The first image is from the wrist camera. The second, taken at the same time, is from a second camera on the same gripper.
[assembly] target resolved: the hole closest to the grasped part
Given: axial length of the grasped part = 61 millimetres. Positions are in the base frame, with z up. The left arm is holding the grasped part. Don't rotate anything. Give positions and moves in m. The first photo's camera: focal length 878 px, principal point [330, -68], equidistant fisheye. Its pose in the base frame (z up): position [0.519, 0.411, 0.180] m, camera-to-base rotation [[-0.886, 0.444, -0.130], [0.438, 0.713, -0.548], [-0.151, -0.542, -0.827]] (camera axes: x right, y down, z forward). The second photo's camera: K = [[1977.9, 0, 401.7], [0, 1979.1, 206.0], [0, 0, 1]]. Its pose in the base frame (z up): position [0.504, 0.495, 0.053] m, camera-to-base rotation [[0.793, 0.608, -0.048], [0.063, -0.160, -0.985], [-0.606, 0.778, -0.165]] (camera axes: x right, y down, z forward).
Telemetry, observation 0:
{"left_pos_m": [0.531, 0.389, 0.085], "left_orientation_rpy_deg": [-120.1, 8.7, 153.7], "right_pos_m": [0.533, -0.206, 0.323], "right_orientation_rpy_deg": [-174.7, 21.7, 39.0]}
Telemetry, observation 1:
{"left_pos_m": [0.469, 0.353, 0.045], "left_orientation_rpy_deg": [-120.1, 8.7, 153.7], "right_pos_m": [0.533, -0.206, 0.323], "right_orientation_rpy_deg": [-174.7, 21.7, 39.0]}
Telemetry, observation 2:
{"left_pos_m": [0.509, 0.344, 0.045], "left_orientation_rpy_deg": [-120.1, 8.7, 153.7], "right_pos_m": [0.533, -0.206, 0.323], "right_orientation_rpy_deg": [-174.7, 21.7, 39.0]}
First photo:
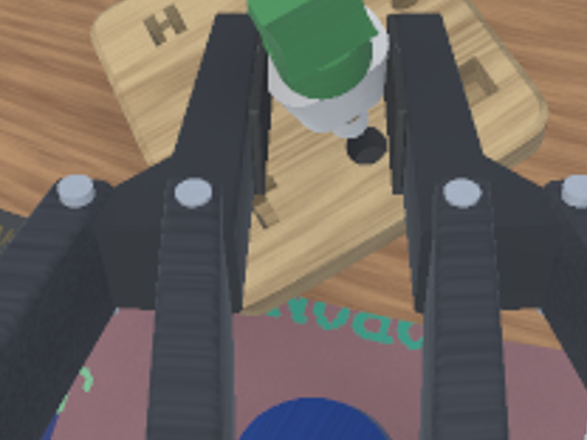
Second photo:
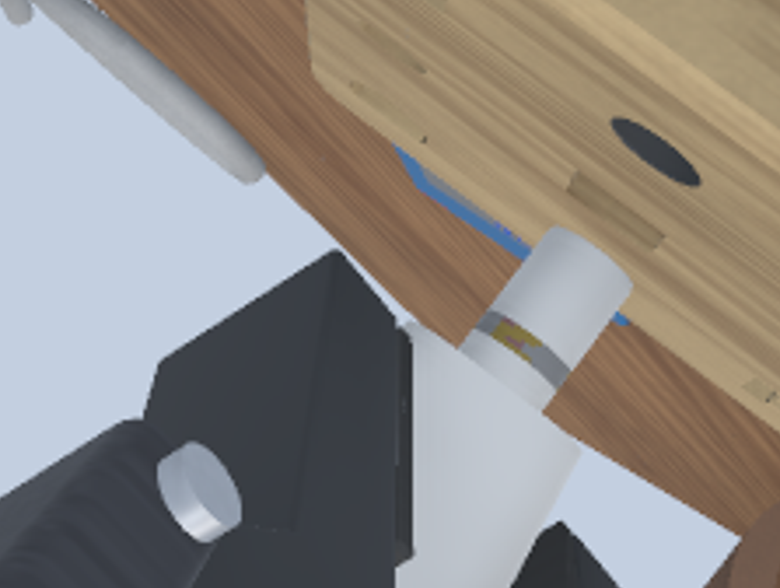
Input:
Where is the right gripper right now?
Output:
[0.533, -0.206, 0.323]
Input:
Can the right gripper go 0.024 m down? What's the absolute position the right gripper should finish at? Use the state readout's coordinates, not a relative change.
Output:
[0.533, -0.206, 0.299]
